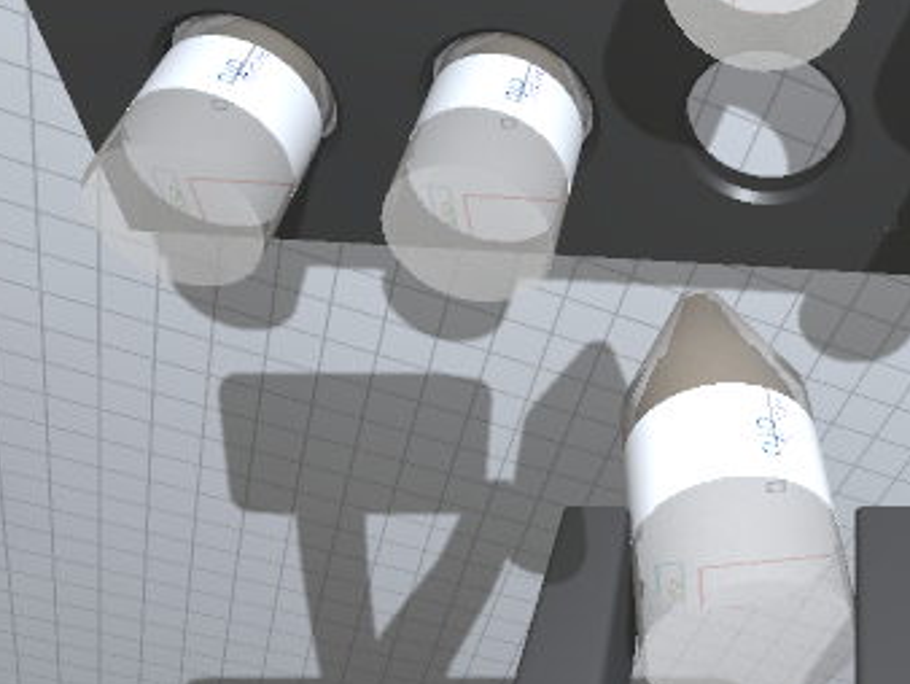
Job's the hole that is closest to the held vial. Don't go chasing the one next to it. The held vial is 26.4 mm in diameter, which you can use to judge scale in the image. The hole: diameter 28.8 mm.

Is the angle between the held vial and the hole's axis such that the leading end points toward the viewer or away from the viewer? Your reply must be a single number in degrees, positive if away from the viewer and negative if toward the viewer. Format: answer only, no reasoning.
2
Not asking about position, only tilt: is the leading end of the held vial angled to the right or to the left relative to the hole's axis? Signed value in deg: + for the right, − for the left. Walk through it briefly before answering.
Leading end at (699, 304)
50 mm back along its center line: (738, 559)
If it were straight, that would be at (667, 565)
The difference has a component of 70.3 px to the right
At about 8.01 px/mm, that's 70.3 / 8.01 = 8.8 mm
Its tail end leans asin(8.8 / 50) = 10° that way, so its leading end points to the left
Answer: -10
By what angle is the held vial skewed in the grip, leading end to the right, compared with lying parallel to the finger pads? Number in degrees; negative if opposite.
-10
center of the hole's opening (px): (765, 129)
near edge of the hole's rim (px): (773, 56)
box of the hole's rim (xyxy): [684, 55, 845, 197]
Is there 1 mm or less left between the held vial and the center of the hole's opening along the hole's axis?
no
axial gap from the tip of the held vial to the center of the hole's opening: 47.8 mm
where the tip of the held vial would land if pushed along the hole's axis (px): (720, 129)
